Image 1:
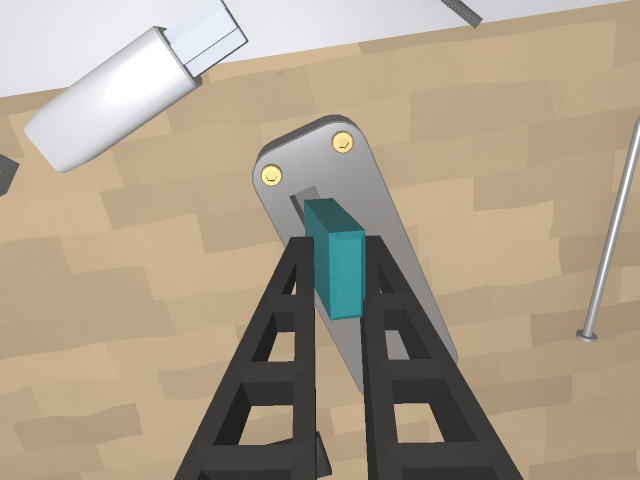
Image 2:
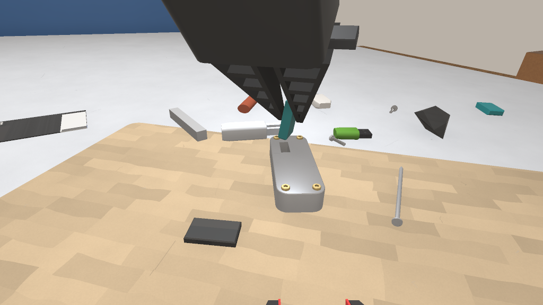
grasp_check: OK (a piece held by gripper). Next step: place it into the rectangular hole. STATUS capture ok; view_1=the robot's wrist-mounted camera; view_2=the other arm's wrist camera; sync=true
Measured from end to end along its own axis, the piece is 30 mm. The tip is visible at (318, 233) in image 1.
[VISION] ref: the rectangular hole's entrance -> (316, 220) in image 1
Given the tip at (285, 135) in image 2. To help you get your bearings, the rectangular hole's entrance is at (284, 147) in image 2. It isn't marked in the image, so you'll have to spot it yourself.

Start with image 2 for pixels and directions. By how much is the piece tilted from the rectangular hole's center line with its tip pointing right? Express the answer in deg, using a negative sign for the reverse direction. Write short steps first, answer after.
Tip at (285, 135)
10 mm back along its center line: (288, 123)
If it were straight, that would be at (285, 123)
The difference has a component of 2.1 px right
At about 1.37 px/mm, that's 2.1 / 1.37 = 1.5 mm
Its tail end leans asin(1.5 / 10) = 9° that way, so its tip points left
Final answer: -9
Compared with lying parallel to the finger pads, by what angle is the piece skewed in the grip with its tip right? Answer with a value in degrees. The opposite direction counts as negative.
-11
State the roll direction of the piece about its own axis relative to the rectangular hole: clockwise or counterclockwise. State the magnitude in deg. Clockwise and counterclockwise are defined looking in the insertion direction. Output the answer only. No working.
24° clockwise
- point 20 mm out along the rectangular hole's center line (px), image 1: (320, 249)
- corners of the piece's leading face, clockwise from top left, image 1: (308, 203), (326, 202), (327, 261), (310, 263)
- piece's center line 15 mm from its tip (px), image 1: (331, 252)
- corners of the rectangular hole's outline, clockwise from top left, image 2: (279, 142), (287, 142), (290, 152), (281, 152)
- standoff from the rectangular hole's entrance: 9.4 mm
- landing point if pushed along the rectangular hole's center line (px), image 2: (284, 147)
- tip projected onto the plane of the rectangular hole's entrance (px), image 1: (316, 220)
